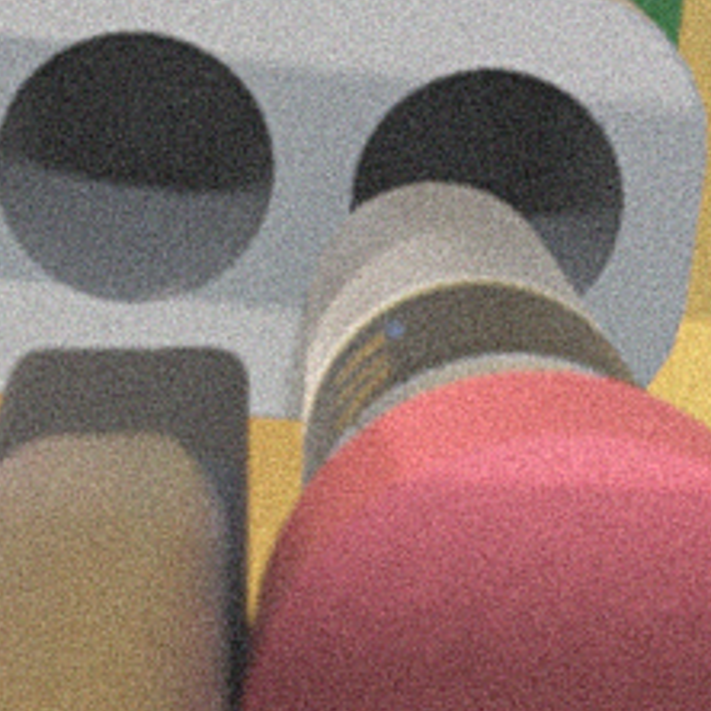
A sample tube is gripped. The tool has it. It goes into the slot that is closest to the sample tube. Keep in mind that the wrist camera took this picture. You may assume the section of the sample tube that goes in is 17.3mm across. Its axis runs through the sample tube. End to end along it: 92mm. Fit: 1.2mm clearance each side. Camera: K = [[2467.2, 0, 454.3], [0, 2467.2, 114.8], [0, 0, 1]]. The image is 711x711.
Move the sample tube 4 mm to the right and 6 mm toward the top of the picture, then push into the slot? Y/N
No. Swing the sample tube's back end 6° toward the bottom of the picture, pivoting on its tip. Then make that move, and guide it straight in.
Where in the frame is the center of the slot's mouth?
(487, 203)
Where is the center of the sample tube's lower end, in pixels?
(433, 306)
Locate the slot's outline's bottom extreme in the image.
(487, 336)
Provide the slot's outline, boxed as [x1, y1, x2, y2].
[349, 67, 624, 336]
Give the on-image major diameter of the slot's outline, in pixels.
276 px
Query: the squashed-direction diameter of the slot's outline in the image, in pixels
266 px
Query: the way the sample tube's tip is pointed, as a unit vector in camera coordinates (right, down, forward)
[-0.05, -0.08, 1.00]
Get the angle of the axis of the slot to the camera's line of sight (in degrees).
14°
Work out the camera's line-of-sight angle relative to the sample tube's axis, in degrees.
9°
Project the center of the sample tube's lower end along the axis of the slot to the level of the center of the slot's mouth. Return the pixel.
(426, 279)
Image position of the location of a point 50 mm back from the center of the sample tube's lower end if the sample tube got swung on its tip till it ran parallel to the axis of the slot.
(504, 575)
